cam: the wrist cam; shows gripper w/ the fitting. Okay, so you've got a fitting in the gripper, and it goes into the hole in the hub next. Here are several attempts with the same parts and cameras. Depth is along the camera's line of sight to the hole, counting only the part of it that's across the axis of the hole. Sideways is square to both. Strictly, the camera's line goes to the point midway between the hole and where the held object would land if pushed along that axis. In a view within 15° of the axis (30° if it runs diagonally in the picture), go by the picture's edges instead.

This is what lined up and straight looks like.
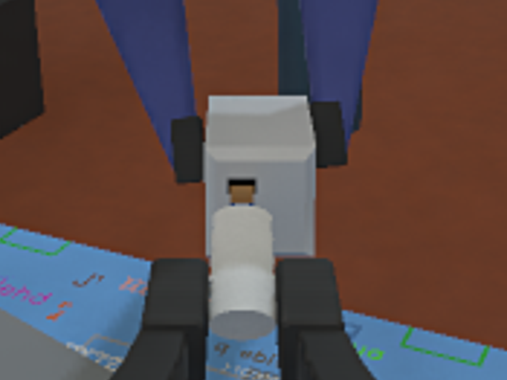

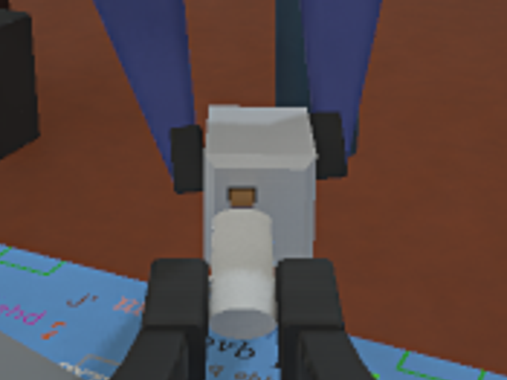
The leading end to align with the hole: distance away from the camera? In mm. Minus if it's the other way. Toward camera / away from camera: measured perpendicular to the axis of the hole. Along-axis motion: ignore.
0.0
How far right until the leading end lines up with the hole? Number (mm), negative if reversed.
0.0
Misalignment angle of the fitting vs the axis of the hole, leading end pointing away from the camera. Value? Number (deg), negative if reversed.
0
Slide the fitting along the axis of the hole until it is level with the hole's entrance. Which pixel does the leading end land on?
[241, 194]
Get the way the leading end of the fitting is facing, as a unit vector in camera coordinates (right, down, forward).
[0.00, -0.29, 0.96]

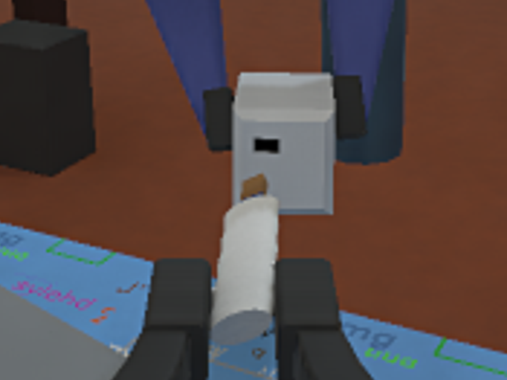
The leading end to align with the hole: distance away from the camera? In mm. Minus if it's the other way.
-0.5
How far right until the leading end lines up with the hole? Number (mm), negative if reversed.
1.5
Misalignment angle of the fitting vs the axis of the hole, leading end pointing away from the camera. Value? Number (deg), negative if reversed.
-5
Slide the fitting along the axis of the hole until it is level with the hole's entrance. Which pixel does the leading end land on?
[259, 147]
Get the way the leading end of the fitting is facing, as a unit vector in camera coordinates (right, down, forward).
[0.05, -0.35, 0.93]

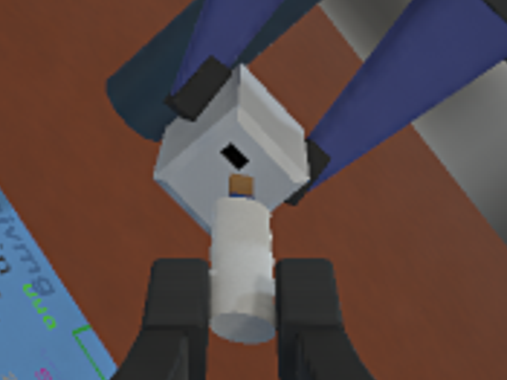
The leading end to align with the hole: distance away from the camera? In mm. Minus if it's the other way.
-0.9
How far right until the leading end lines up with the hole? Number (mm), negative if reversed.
-1.4
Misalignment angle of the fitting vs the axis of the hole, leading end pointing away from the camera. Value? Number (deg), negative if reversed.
-4
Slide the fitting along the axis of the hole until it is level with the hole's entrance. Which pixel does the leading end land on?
[241, 161]
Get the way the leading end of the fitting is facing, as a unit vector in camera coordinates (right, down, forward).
[-0.01, -0.36, 0.93]

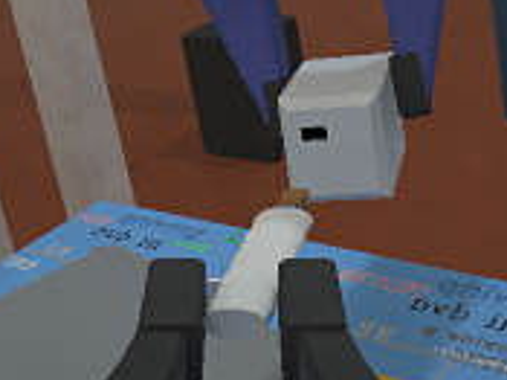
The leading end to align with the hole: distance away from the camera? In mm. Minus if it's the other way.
-3.3
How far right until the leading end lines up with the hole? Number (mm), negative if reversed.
-2.4
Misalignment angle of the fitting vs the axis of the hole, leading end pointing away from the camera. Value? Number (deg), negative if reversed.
0
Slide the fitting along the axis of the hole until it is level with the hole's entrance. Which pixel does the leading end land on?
[317, 152]
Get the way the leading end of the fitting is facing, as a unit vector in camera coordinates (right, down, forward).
[0.23, -0.30, 0.93]

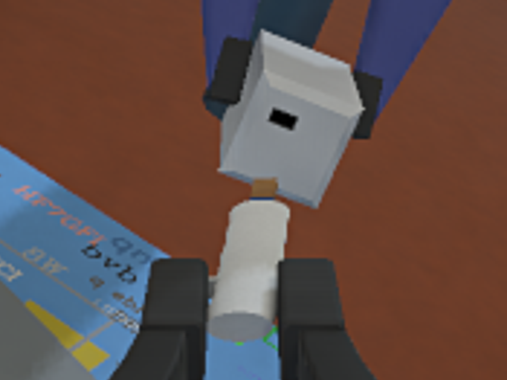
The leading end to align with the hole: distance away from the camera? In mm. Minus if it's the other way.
-8.7
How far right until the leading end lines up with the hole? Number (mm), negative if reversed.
4.3
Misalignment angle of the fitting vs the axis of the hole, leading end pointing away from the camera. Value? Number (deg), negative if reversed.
-2
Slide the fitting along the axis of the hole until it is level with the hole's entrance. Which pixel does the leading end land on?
[264, 161]
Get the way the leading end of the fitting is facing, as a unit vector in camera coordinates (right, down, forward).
[0.10, -0.35, 0.93]

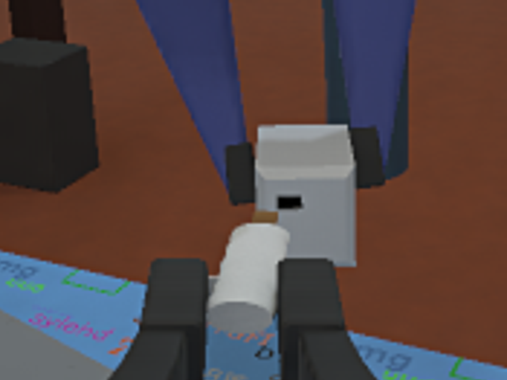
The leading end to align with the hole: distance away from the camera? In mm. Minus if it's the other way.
6.2
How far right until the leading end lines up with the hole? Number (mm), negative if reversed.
4.6
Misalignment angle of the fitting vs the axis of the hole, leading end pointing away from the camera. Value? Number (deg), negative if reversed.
4
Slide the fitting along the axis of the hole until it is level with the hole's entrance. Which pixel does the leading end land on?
[268, 175]
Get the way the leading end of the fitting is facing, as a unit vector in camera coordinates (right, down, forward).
[0.10, -0.19, 0.98]

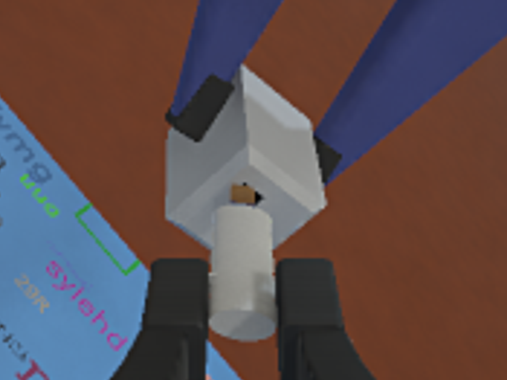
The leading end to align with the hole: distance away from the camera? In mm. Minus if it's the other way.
1.7
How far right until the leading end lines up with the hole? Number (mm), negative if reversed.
1.2
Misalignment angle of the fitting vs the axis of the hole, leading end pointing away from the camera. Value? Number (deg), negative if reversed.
13
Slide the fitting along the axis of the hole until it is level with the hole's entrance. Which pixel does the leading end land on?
[241, 188]
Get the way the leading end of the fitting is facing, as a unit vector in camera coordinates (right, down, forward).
[0.00, -0.31, 0.95]
